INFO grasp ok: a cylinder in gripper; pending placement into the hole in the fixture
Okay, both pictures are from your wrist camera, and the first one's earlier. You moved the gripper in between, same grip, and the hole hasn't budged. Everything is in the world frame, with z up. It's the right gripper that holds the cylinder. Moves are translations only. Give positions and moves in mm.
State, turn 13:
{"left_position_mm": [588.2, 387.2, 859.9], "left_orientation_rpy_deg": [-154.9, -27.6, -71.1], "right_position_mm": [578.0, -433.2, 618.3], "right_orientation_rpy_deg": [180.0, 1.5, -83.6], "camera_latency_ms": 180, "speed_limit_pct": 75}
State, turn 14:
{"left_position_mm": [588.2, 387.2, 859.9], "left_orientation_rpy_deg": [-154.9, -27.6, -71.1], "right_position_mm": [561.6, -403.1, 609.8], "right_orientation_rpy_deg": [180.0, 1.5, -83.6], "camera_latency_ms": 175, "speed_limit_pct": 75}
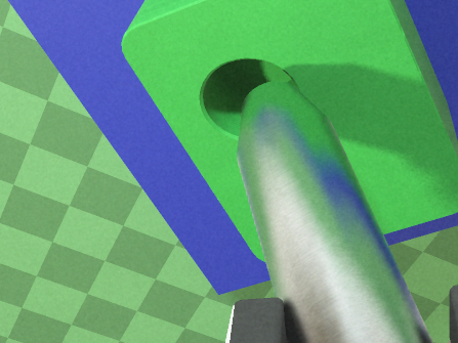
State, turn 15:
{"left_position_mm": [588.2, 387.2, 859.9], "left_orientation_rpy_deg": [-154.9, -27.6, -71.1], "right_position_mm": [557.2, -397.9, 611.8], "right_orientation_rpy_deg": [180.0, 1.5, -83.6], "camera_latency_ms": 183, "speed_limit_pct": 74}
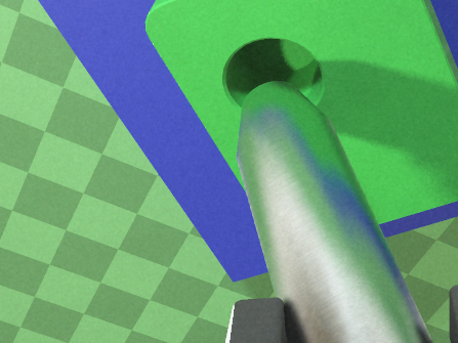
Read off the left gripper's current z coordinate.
859.9
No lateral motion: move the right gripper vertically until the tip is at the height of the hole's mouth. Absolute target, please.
[557.2, -397.9, 602.7]
